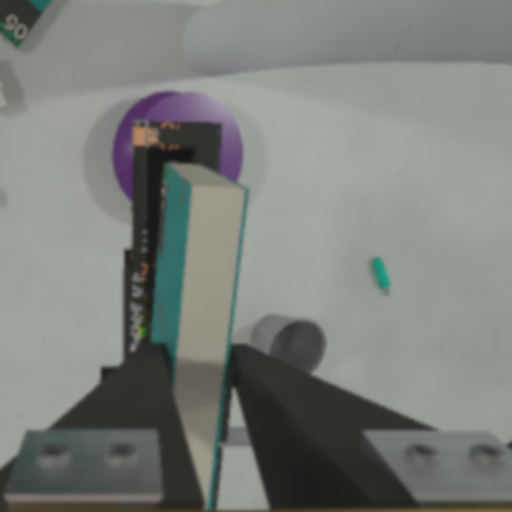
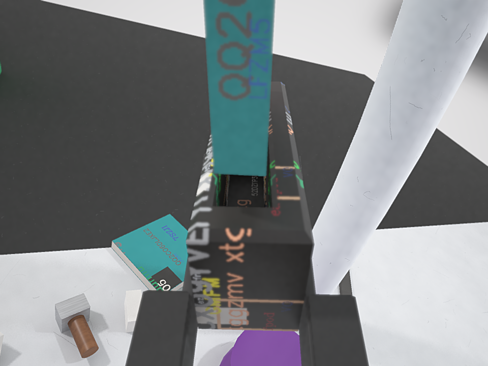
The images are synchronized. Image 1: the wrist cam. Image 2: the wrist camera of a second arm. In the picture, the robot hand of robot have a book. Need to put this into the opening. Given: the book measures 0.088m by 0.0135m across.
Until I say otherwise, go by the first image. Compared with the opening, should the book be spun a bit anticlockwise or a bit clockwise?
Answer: anticlockwise

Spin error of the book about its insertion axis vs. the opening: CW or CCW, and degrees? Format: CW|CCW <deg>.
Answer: CW 3

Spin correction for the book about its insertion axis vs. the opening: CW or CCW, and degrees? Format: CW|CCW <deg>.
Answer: CCW 3

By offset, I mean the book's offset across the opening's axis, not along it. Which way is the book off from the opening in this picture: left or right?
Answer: right

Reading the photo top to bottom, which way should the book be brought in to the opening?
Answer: Toward the top

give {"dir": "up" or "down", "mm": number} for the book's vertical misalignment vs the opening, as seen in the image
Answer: {"dir": "down", "mm": 2.9}

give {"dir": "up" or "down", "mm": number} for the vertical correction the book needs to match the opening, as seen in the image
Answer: {"dir": "up", "mm": 2.9}

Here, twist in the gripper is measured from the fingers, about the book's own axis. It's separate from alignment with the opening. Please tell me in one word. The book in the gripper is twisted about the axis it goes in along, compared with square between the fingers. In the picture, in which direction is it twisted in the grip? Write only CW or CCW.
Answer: CW
